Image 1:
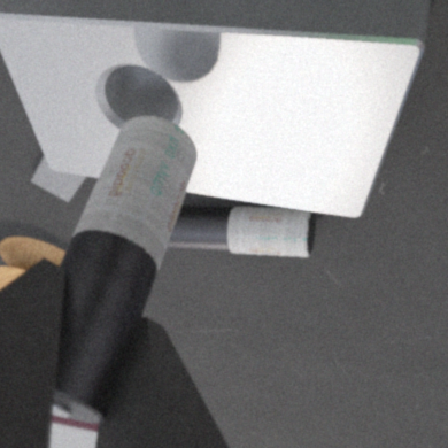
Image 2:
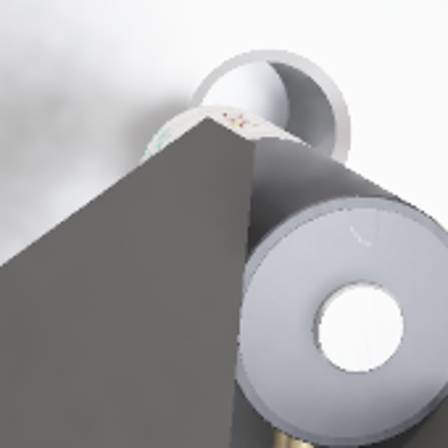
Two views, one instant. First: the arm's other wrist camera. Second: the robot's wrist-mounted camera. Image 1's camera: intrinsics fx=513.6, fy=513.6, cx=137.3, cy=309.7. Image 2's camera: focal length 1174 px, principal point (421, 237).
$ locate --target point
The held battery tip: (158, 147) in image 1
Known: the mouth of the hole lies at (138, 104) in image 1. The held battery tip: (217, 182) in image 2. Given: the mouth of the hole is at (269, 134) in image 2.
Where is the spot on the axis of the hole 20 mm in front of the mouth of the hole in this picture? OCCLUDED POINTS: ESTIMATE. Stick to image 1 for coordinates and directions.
(115, 157)
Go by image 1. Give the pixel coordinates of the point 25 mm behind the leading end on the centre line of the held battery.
(126, 225)
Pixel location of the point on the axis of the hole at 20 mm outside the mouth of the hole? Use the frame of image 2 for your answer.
(299, 153)
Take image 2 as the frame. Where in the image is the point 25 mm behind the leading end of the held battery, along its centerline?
(251, 217)
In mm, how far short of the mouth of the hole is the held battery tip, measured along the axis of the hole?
16.6 mm
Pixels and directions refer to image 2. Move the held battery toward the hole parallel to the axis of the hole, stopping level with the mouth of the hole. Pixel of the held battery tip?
(199, 164)
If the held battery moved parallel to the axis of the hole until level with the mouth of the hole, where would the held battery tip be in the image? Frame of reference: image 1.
(176, 102)
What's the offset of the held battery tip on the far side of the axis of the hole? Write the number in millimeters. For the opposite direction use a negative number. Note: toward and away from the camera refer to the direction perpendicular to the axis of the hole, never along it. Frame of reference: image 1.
-6.6
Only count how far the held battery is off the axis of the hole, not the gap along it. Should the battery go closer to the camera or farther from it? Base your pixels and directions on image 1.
Farther
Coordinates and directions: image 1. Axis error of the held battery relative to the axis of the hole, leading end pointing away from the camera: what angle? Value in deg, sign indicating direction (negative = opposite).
0
